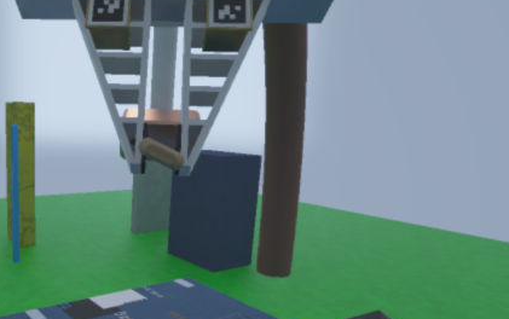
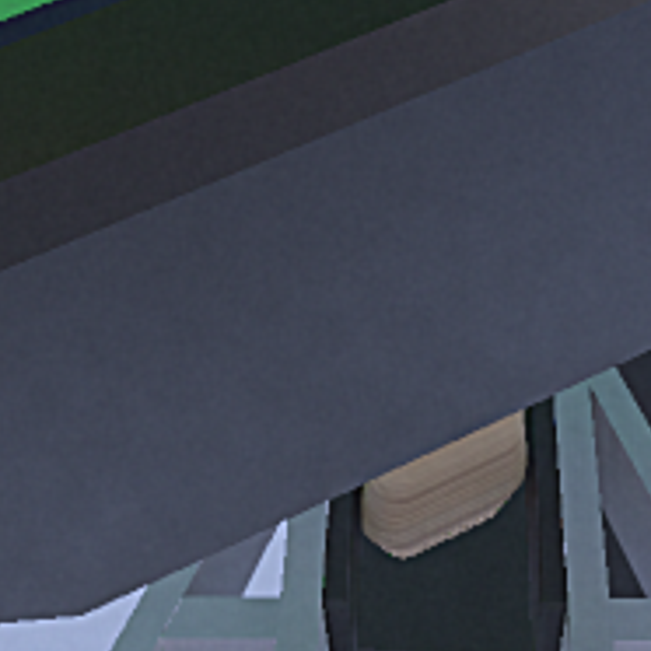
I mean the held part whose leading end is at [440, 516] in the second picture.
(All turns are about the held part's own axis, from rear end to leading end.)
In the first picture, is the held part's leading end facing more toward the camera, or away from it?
toward
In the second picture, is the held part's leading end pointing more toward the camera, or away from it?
away
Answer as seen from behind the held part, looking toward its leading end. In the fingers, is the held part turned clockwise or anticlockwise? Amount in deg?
24° anticlockwise
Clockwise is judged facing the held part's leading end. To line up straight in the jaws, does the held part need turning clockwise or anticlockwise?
anticlockwise
